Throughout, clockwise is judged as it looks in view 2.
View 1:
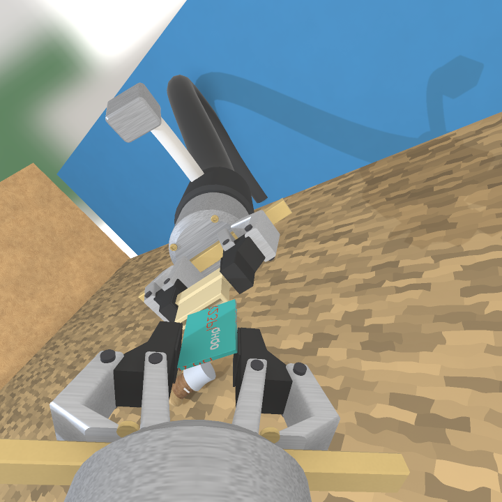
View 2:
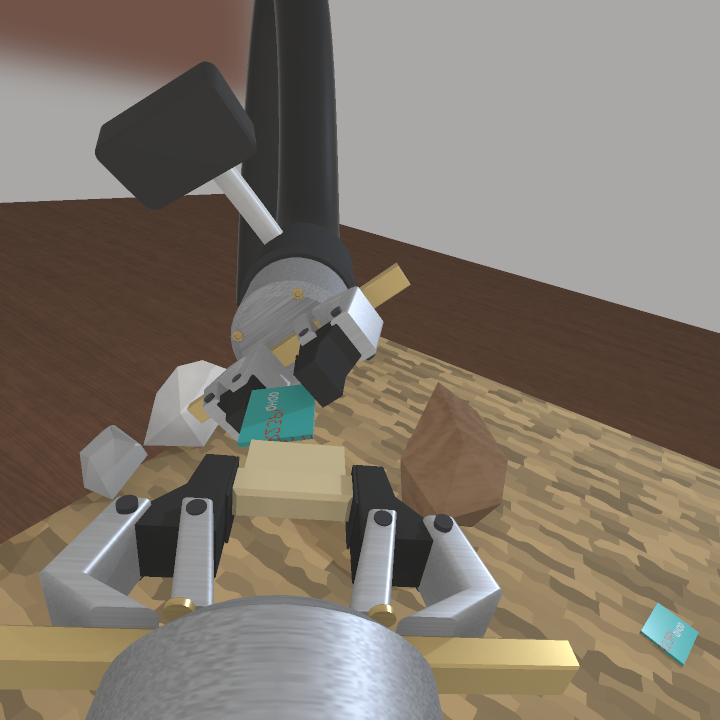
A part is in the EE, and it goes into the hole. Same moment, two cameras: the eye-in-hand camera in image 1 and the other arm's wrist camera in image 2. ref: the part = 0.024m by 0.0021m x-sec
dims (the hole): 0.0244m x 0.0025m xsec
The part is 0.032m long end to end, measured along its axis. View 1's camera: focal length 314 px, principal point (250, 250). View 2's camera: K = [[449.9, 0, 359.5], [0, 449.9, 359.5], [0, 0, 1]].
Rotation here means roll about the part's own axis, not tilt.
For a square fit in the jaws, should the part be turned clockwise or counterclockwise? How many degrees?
29° counterclockwise
